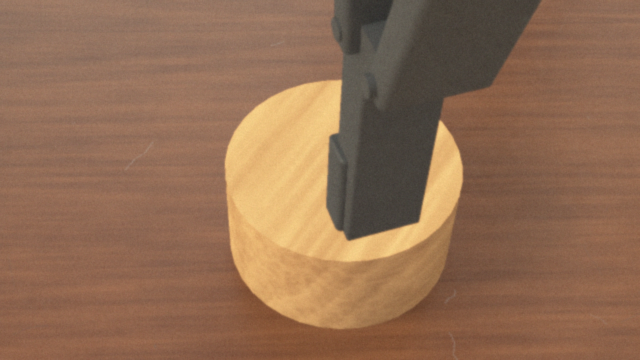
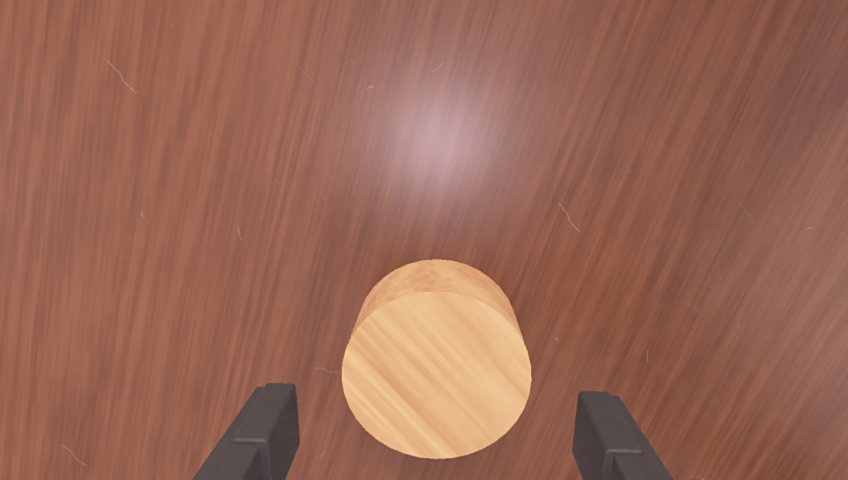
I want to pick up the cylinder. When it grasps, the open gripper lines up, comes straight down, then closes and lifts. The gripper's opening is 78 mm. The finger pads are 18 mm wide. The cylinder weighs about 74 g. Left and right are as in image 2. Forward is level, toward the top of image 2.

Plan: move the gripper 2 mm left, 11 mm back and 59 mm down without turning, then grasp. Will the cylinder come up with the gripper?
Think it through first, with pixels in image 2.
Open fingertips: (334, 349) and (528, 354)
Their height above the table: 12 mm
Way in: clear.
The fingers overlap it by 22 mm from their tips.
Width at the pads: 67 mm
Once gripped, the pads press on it head-on.
Weight: about 74 g
Center of mass: (436, 355), 1 mm horizontally from the middle of where it's gripped
The pads can hold that.
Answer: Yes.

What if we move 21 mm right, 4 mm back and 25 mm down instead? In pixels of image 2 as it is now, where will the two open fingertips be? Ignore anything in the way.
(383, 381) and (620, 387)

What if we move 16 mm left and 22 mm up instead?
(207, 467) and (528, 477)

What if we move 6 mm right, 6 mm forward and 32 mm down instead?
(339, 342) and (569, 347)

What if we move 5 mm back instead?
(299, 430) and (572, 438)
